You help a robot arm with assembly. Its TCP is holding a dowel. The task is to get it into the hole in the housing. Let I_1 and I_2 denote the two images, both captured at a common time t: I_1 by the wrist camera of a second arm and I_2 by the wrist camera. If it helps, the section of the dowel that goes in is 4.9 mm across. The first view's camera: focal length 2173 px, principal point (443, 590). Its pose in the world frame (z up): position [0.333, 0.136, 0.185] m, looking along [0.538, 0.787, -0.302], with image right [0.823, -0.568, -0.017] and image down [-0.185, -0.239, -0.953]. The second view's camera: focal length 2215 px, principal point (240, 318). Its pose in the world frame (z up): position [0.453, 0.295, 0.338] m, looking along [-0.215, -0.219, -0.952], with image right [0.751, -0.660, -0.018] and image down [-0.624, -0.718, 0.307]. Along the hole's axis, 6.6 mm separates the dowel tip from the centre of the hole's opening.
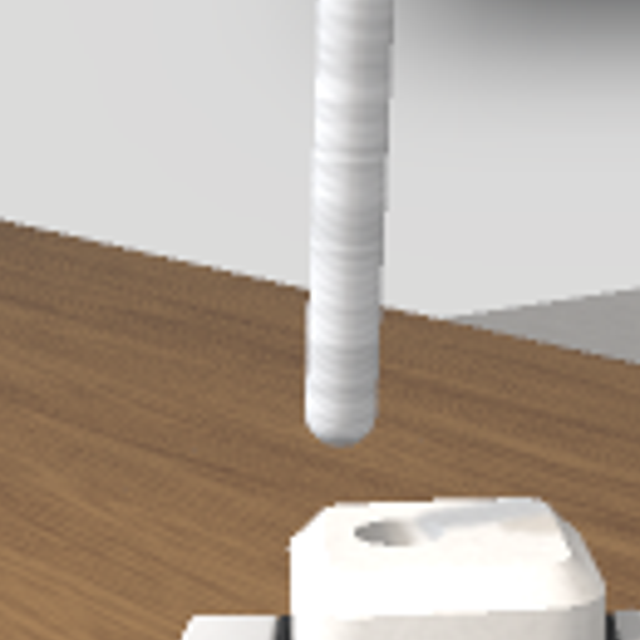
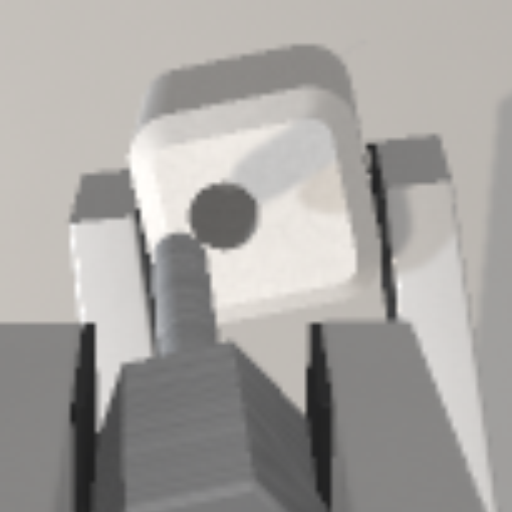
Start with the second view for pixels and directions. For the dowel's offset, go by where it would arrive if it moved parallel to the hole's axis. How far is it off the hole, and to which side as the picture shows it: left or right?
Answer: 4 mm to the left

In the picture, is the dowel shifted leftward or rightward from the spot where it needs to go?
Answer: It's shifted leftward.

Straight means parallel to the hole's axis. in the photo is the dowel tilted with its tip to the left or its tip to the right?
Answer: left

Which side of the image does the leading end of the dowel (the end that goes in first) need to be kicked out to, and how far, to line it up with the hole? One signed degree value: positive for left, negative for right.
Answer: -4.1°
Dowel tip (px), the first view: (339, 444)
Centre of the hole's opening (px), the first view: (400, 532)
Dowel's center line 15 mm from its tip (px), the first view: (347, 228)
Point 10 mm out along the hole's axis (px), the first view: (397, 393)
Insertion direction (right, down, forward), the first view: [0.01, 0.95, 0.32]
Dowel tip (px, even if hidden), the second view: (178, 251)
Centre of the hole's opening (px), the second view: (224, 216)
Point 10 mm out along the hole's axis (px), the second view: (221, 247)
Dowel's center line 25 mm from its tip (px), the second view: (188, 348)
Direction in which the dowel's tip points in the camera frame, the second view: [-0.06, -0.34, 0.94]
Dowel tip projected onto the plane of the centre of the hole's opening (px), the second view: (181, 230)
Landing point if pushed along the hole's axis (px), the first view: (342, 536)
